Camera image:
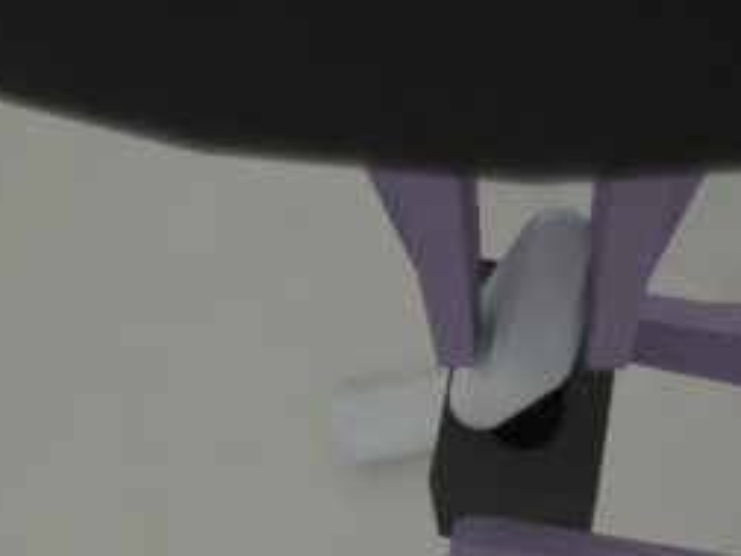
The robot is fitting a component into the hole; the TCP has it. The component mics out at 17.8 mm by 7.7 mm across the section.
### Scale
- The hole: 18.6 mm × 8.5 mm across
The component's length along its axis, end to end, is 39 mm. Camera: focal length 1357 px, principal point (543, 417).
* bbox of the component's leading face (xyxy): [459, 294, 523, 419]
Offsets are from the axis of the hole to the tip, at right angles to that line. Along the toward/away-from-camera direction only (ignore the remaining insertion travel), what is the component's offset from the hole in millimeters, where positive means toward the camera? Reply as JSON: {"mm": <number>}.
{"mm": -1.7}
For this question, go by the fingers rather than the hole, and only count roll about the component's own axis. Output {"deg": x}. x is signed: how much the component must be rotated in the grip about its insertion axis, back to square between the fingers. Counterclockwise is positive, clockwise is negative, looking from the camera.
{"deg": 13.7}
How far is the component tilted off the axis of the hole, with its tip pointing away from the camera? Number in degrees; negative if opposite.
15.4
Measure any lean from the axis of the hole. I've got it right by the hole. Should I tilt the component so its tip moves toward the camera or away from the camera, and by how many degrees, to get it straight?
Tip toward the camera, 15.4°
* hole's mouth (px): (531, 376)
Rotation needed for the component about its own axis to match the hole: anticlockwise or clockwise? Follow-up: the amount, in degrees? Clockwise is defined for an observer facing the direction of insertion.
anticlockwise, 4.5°
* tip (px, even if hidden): (491, 356)
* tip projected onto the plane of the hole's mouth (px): (491, 363)
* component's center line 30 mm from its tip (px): (533, 313)
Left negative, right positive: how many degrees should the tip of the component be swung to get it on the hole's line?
8.7°
